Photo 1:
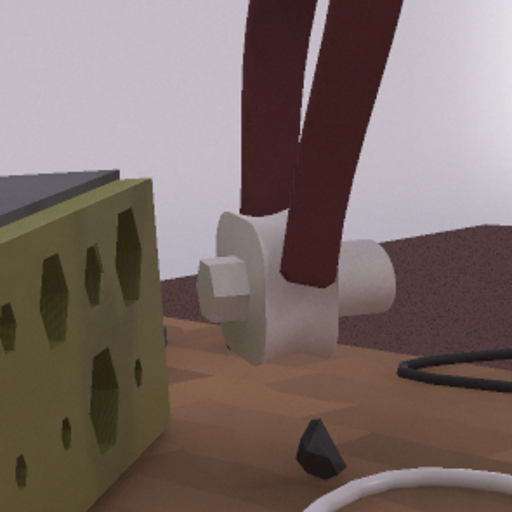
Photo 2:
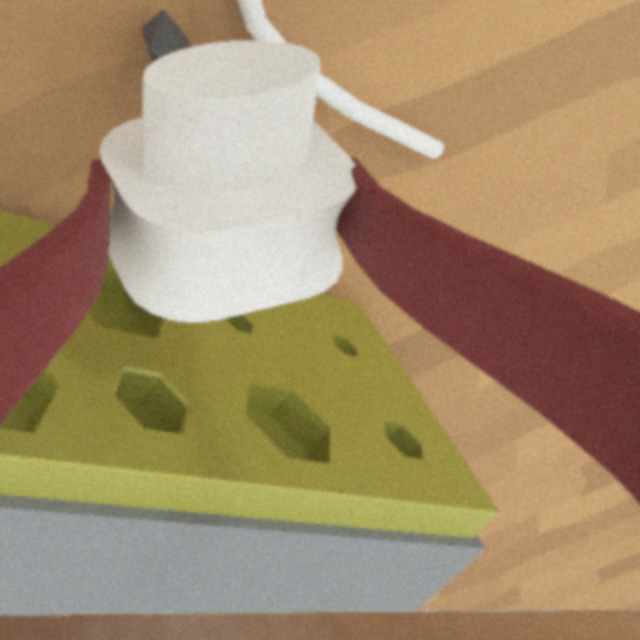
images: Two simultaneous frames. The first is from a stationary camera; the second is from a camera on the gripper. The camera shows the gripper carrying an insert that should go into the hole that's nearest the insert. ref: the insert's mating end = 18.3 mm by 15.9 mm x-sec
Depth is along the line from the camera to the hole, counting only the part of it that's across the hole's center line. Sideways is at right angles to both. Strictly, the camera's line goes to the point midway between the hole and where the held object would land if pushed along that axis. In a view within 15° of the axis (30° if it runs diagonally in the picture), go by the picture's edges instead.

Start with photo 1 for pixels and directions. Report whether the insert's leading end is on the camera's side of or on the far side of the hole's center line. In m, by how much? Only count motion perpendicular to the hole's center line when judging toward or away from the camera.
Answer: 0.0007 m to the far side
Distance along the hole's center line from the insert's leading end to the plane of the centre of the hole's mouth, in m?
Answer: 0.0305 m
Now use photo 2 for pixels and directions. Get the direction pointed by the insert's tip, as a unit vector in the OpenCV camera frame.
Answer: [0.01, 0.80, 0.60]
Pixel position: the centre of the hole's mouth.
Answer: [152, 399]
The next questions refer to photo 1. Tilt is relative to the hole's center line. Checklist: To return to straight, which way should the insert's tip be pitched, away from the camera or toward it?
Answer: The tip should be pitched 28° away from the camera.
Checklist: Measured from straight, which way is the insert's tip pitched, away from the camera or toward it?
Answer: The tip is pitched 28° toward the camera.
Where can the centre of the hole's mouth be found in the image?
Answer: [94, 277]
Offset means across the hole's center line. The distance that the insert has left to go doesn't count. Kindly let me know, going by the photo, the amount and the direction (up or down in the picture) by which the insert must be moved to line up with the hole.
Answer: Up, 4.8 mm
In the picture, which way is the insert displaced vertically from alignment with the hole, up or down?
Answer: Down
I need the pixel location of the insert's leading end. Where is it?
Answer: [205, 290]
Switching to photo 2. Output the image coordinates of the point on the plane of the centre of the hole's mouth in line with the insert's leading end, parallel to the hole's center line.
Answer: [147, 382]
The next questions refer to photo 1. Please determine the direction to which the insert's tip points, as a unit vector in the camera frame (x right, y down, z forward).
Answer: [-0.96, 0.09, -0.26]
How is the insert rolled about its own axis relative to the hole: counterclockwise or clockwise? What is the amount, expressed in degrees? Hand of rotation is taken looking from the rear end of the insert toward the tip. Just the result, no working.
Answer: 4° counterclockwise
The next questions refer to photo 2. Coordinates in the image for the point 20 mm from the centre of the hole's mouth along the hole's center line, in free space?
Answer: [198, 334]
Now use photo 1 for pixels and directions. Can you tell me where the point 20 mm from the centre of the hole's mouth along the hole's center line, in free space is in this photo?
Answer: [165, 274]
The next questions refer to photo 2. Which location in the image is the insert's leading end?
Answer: [216, 282]
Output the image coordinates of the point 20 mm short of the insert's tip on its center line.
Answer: [222, 203]
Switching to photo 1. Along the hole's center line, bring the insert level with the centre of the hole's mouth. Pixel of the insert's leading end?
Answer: [95, 295]
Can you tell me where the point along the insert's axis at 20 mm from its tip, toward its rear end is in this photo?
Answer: [275, 284]
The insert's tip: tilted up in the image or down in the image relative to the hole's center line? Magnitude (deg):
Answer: 2° down
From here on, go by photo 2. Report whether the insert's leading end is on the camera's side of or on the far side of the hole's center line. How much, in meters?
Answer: 0.0038 m to the far side
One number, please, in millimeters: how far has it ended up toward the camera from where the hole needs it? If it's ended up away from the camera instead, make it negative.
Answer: -3.8 mm
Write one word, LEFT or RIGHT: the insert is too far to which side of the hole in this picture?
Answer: LEFT
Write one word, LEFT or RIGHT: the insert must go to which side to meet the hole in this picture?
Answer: RIGHT
